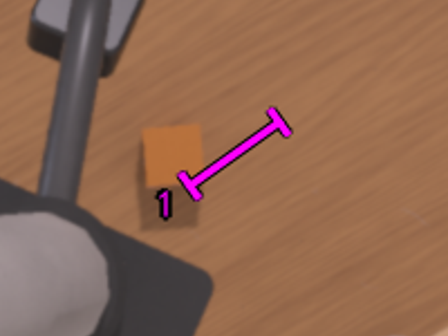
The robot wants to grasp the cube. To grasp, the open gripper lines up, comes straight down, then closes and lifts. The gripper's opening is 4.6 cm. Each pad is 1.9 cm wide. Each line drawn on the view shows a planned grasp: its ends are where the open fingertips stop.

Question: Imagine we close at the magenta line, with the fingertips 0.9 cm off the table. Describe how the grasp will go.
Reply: A finger hits the cube on the way in.
